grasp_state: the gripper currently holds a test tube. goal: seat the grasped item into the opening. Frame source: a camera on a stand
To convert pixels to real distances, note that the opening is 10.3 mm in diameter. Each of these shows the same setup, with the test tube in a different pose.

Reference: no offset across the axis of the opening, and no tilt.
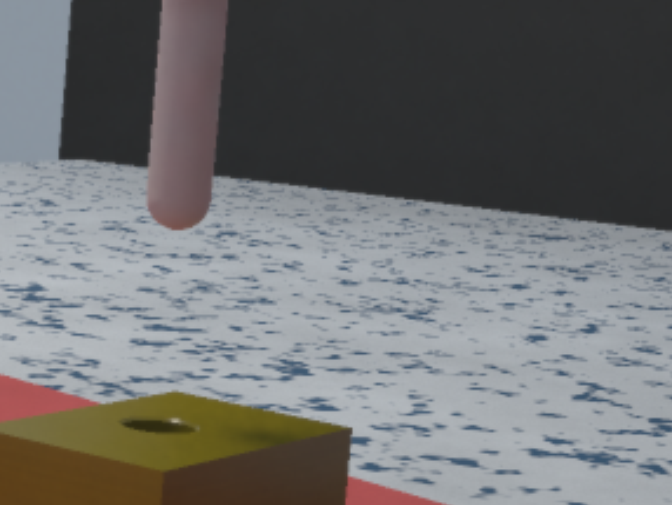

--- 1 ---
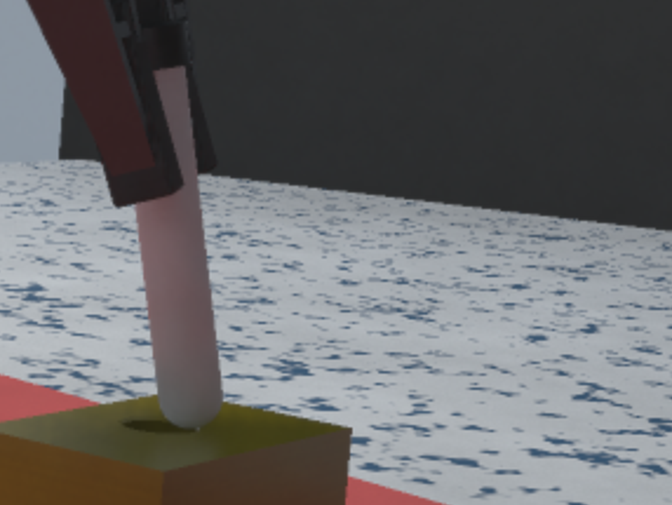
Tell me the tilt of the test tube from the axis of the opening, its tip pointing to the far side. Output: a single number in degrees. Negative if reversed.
+4
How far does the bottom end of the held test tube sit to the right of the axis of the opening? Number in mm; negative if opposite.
+4.8
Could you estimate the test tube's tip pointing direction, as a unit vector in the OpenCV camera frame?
[0.11, 0.98, 0.14]

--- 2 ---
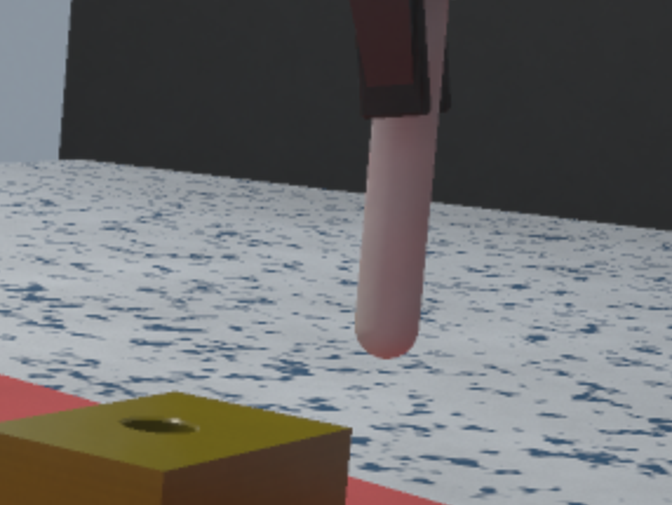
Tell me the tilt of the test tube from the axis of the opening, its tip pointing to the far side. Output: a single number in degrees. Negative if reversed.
0
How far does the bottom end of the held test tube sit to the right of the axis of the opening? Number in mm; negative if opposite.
+29.9
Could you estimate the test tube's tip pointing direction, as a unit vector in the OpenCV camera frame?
[-0.08, 0.99, 0.07]
